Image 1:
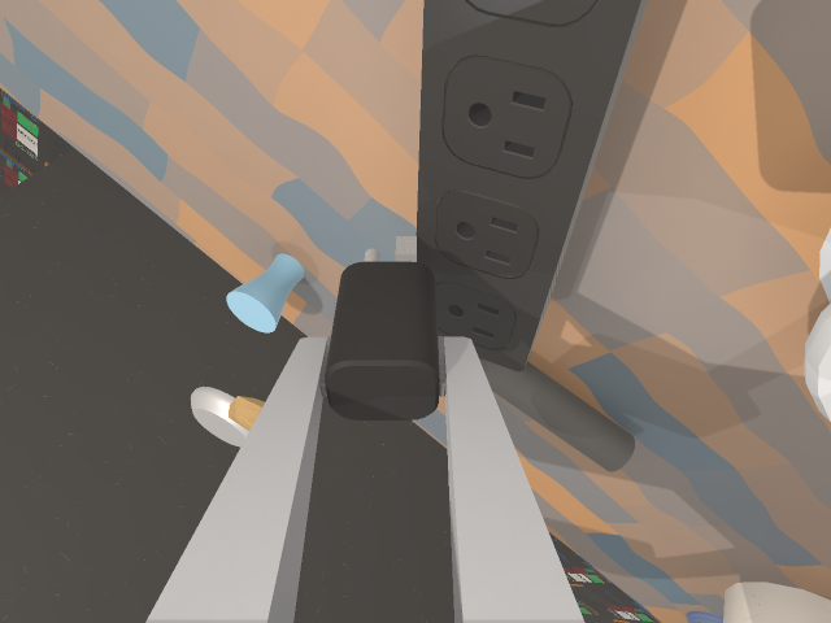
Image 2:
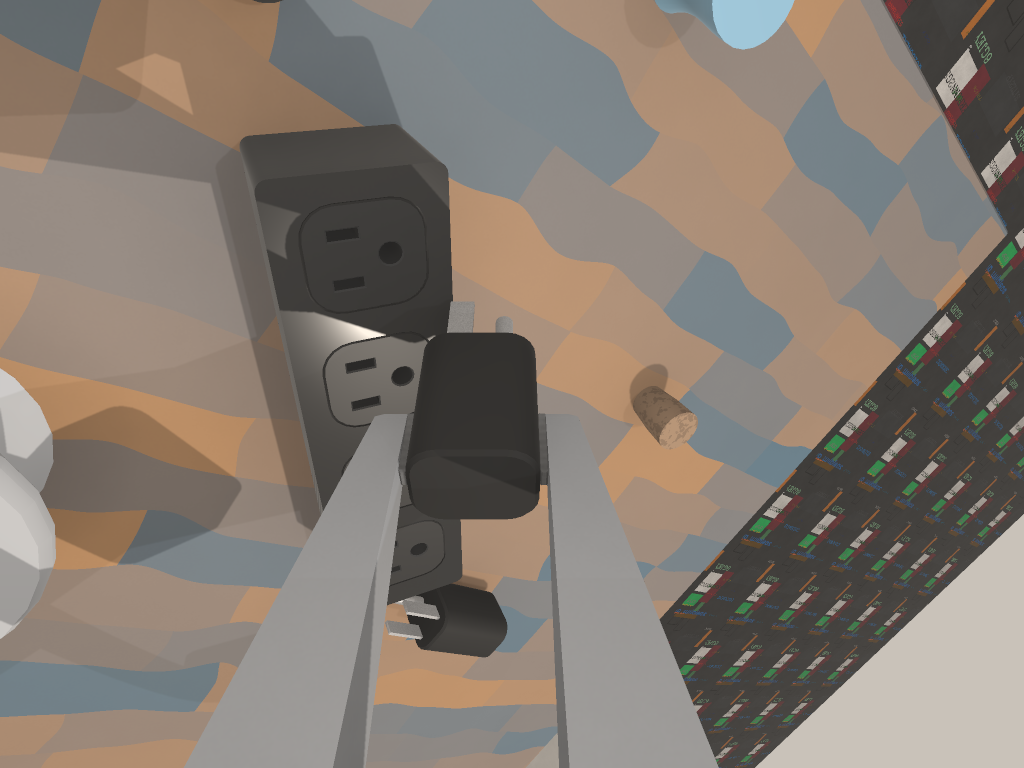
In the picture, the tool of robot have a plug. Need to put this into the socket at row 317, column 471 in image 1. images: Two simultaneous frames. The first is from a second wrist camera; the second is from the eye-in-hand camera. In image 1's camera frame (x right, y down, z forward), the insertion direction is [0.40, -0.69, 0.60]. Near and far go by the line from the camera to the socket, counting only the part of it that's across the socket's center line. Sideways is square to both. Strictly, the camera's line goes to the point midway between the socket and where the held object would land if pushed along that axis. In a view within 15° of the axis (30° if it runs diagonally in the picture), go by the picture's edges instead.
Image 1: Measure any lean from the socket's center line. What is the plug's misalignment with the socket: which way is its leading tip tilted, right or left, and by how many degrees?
Left, 20 degrees
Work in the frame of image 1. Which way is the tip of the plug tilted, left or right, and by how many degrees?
Left, 20 degrees
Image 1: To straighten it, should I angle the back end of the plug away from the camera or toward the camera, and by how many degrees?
Away from the camera, 15 degrees
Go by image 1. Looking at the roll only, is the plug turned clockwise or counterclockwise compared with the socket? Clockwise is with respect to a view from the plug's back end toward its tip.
Counterclockwise
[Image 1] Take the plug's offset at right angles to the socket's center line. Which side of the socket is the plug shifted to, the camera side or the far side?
The camera side, 12.4 mm.
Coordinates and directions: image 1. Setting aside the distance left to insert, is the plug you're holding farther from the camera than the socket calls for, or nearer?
Nearer
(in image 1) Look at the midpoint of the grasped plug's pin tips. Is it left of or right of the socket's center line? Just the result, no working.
Left
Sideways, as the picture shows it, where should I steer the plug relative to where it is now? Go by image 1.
Further right
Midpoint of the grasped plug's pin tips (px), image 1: (390, 253)
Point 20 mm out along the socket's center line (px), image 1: (449, 360)
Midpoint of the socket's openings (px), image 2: (367, 257)
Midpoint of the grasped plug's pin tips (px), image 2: (482, 322)
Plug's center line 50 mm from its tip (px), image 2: (475, 462)
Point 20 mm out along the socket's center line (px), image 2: (388, 293)
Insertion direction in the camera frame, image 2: [-0.40, -0.54, 0.74]
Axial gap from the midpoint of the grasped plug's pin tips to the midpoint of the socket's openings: 0.40 cm
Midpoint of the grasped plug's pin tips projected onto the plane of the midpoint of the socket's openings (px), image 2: (477, 315)
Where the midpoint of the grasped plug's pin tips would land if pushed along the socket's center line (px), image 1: (396, 245)
